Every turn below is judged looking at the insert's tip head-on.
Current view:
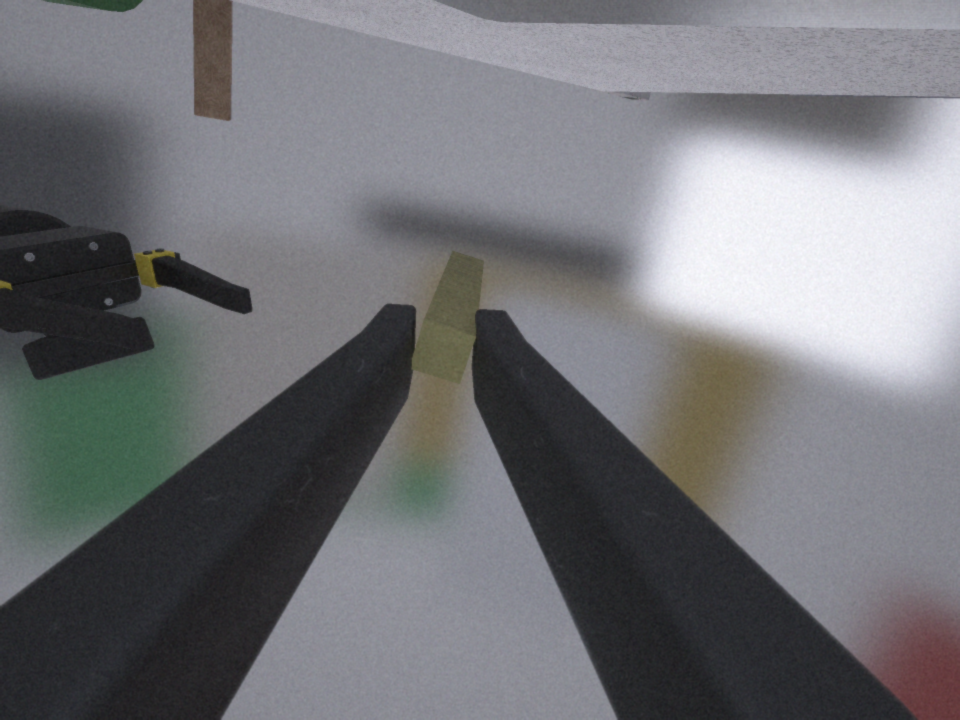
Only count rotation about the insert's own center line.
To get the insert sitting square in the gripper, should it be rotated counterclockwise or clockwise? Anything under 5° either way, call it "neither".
clockwise
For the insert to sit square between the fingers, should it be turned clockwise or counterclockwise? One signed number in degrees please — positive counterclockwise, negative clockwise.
-14
